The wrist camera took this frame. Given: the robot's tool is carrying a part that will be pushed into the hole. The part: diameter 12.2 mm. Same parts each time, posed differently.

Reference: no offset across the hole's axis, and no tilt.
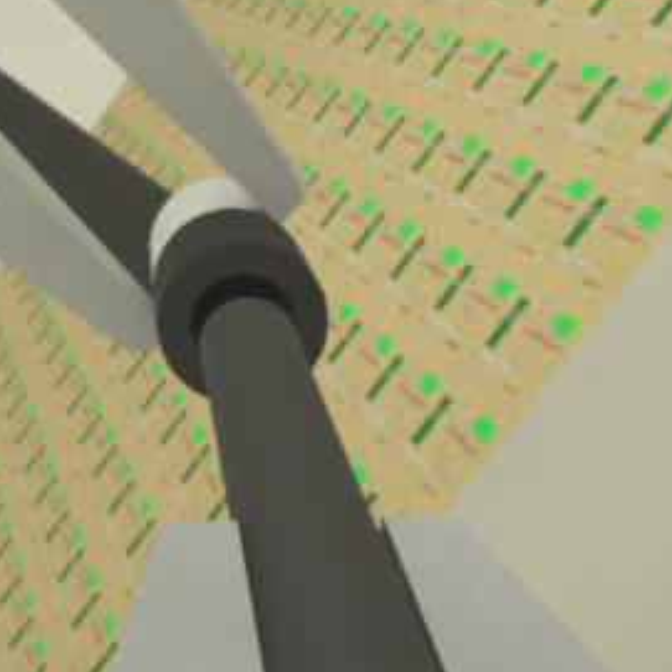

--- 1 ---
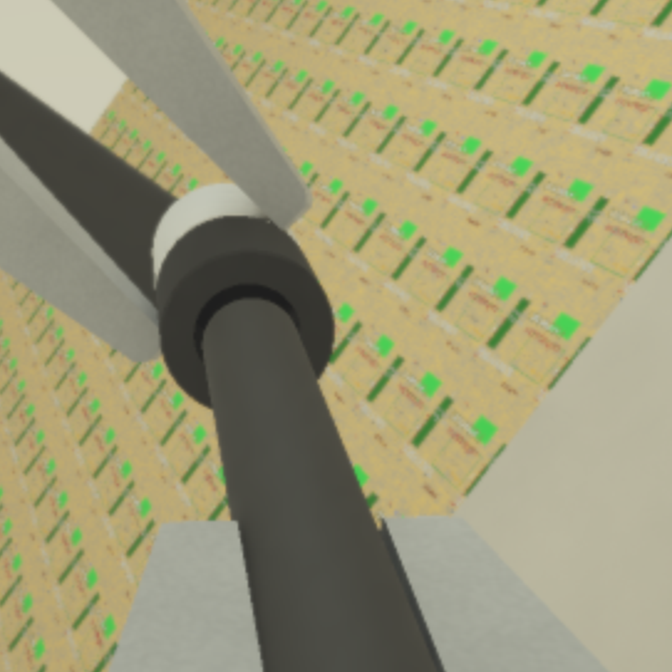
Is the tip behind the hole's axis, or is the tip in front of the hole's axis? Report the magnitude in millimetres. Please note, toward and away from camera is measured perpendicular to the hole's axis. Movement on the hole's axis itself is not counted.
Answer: 0.1 mm in front
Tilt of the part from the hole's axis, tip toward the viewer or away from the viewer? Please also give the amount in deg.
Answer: 0.2° away
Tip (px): (250, 344)
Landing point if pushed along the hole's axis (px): (247, 334)
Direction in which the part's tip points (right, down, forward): [0.05, -0.25, 0.97]

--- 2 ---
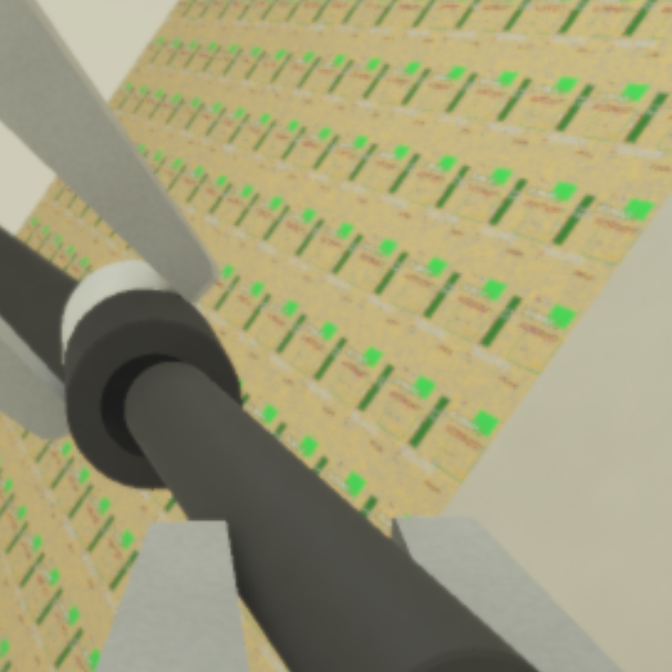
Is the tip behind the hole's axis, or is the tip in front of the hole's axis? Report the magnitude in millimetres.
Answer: 0.7 mm behind
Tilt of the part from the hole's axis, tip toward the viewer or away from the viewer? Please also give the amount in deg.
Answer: 2.2° away
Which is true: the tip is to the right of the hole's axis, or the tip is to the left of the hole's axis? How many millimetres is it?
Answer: 2.0 mm right
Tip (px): (171, 408)
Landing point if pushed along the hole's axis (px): (171, 407)
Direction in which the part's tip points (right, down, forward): [-0.10, -0.11, 0.99]

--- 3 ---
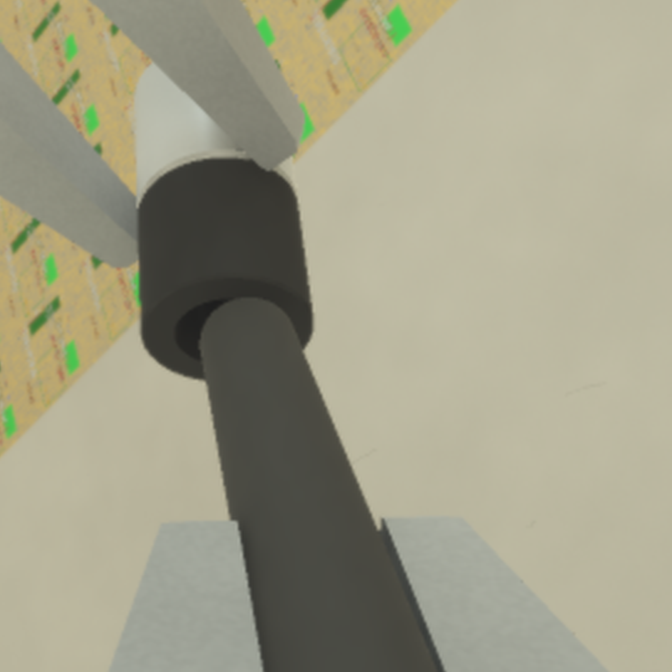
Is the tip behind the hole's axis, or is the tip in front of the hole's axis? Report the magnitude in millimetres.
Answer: 4.1 mm in front
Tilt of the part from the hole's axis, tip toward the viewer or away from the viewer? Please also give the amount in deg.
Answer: 34.4° away
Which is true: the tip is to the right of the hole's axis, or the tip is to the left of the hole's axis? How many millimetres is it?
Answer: 2.6 mm right
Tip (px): (248, 343)
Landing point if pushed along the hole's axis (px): (245, 311)
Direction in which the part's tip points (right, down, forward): [0.04, -0.26, 0.97]
